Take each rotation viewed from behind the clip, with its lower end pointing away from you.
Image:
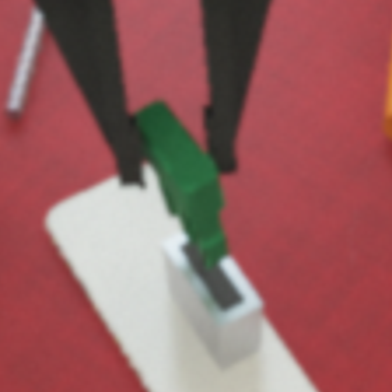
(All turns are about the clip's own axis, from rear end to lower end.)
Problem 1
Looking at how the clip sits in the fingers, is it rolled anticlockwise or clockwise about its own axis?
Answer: Anticlockwise

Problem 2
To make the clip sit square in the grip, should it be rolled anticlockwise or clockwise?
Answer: Clockwise
